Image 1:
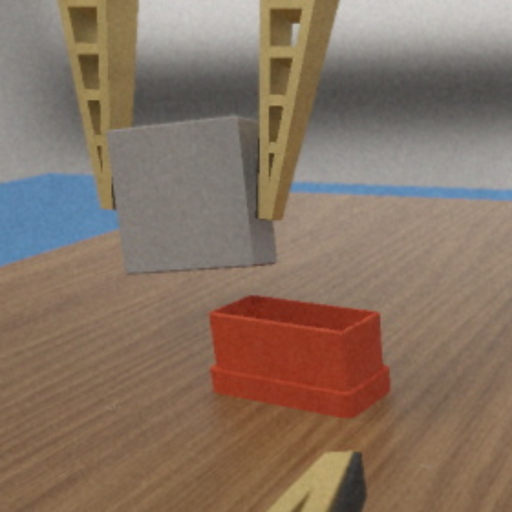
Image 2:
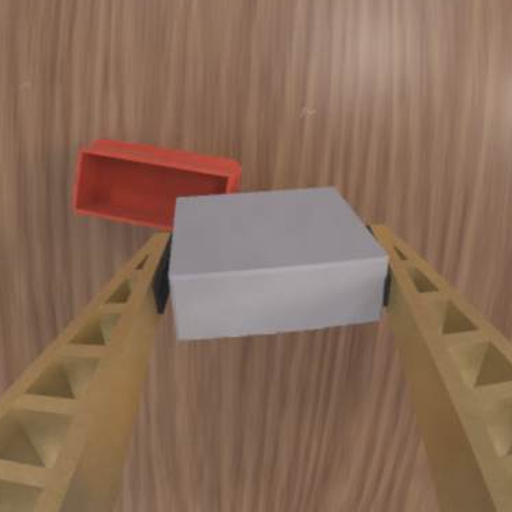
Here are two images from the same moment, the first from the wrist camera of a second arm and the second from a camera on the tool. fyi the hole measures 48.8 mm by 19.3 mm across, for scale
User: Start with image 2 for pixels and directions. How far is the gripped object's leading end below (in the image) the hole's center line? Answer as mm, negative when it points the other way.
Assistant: 5.3
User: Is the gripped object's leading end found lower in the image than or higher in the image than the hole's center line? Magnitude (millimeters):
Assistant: Lower, 5.3 mm
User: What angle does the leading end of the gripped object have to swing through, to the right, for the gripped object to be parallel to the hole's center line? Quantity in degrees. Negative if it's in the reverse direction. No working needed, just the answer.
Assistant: 6
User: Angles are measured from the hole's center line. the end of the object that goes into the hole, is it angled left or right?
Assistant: left
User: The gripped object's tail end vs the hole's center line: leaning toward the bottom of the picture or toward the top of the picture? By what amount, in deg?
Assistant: Down, 11°
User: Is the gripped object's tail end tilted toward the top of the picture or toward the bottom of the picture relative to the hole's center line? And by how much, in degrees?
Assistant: Down, 11°
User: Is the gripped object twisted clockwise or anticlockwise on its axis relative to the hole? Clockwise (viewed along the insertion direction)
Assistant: Anticlockwise
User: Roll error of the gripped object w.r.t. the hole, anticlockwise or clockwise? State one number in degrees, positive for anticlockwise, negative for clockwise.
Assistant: 13
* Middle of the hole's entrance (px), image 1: (293, 312)
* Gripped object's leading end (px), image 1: (202, 269)
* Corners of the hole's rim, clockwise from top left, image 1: (212, 311), (251, 295), (375, 312), (341, 331)
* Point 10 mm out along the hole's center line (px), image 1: (290, 281)
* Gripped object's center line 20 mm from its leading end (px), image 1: (194, 208)
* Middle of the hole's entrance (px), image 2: (148, 193)
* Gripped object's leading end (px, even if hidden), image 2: (256, 217)
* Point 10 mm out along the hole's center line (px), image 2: (141, 198)
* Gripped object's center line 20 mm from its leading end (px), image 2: (266, 247)
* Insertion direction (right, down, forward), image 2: [0.04, -0.13, 0.99]
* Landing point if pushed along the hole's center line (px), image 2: (256, 210)
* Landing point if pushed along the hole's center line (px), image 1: (206, 300)
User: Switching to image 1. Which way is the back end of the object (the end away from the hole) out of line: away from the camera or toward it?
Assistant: Away from the camera
